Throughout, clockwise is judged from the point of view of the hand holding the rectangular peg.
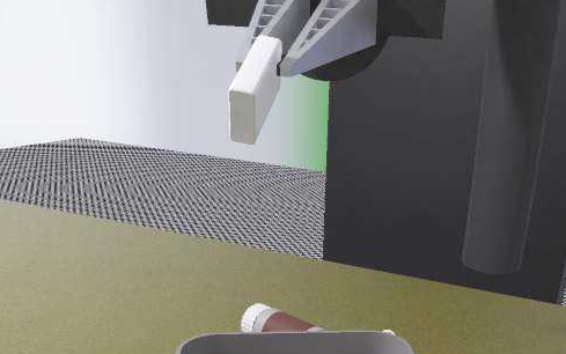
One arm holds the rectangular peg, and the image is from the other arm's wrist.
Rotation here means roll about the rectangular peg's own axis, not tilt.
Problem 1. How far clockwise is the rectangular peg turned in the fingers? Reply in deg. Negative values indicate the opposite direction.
-8
